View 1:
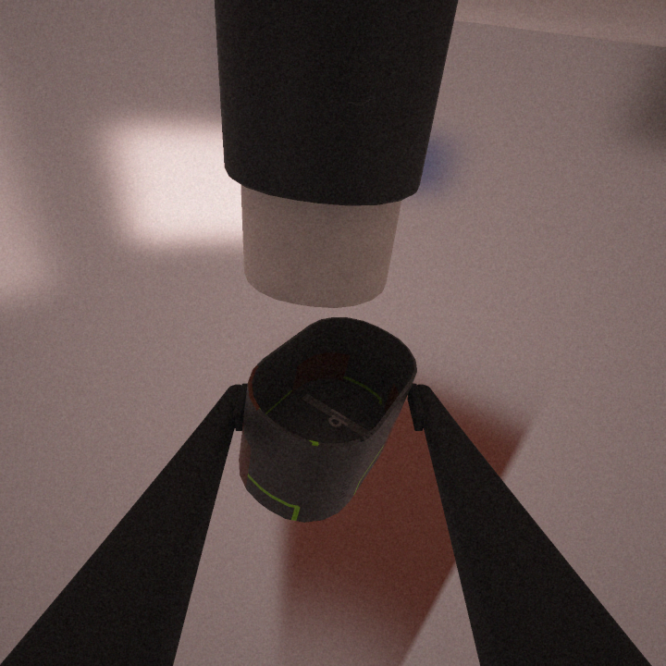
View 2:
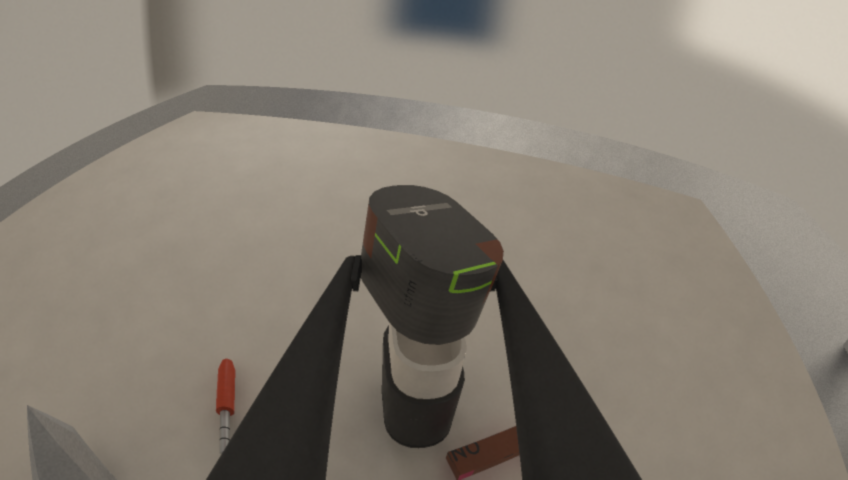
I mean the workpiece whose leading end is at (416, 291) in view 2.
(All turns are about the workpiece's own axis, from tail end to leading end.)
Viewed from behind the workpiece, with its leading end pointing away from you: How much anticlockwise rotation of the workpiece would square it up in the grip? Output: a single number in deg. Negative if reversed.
-31
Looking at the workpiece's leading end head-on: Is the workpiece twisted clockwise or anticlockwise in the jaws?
Clockwise
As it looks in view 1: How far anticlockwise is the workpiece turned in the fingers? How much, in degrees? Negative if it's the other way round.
-31
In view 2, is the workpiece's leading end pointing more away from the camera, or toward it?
Away
